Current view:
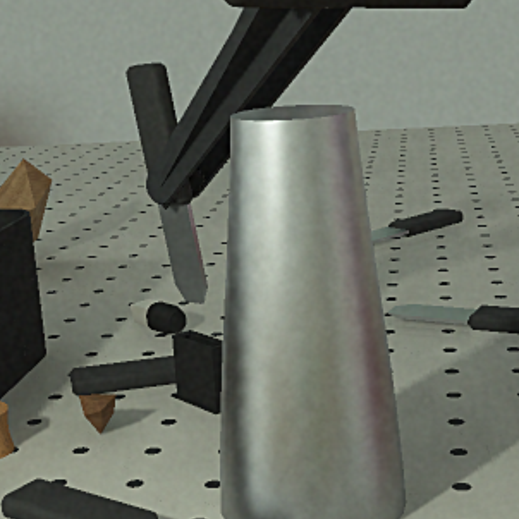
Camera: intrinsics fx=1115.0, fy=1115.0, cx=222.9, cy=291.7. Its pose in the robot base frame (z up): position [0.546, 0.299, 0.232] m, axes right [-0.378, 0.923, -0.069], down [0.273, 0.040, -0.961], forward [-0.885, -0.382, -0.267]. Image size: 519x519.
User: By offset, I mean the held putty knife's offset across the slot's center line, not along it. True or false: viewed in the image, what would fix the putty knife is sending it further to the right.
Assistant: True
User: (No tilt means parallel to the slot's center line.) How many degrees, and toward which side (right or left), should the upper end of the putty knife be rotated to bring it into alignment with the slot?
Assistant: 7° to the right
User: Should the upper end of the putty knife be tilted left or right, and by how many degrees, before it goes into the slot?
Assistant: Right, 7 degrees
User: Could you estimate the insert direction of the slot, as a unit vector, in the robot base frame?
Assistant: [0.00, 0.00, -1.00]
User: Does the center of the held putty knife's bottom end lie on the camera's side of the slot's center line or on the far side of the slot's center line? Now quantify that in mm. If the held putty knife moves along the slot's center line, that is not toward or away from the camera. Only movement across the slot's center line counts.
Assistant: Unclear from this view: somewhere between 0.0 mm and 11.0 mm to the far side. A closer look or another angle would help.
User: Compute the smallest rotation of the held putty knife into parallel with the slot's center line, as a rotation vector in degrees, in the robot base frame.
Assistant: [-6, -3, 0]
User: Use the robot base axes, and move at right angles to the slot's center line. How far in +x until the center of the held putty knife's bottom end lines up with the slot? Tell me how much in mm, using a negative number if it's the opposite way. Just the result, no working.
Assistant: +1.5
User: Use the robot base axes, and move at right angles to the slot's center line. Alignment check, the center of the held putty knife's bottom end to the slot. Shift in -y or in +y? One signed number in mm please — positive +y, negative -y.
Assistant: +2.3
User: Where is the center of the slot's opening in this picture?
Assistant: (201, 339)
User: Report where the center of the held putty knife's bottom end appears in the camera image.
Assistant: (194, 302)
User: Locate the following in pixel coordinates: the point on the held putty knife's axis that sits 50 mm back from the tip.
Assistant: (171, 194)
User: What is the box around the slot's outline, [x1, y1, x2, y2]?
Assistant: [180, 332, 222, 346]
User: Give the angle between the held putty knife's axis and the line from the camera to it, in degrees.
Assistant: 74 degrees
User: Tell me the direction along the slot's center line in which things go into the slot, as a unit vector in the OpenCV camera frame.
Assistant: [0.07, 0.96, 0.27]
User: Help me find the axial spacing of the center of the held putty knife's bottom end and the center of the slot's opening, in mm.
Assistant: 16.6 mm
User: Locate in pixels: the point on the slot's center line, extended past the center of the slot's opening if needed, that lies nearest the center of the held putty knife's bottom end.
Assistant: (198, 303)
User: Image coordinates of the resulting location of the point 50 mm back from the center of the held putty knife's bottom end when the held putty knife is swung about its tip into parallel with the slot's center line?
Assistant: (186, 191)
